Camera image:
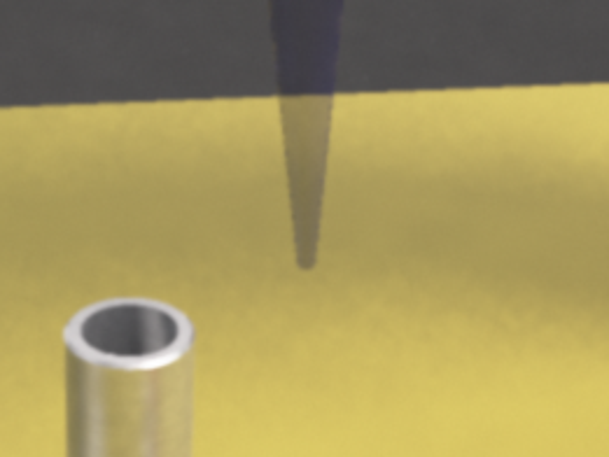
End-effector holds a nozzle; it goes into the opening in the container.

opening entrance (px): (129, 330)
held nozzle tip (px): (306, 265)
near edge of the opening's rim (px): (127, 357)
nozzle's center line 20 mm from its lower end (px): (305, 105)
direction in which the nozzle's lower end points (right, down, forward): [0.02, 0.90, 0.44]
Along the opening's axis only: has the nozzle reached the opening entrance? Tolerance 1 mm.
no
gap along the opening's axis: 7.9 mm
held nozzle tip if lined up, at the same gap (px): (129, 270)
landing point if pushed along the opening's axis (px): (303, 324)
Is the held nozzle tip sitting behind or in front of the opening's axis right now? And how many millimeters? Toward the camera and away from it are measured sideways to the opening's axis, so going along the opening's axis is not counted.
2.0 mm behind
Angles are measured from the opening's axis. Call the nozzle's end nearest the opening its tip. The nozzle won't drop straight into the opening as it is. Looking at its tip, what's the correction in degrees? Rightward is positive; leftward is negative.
-2°
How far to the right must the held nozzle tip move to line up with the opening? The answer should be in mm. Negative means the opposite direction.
-19.7
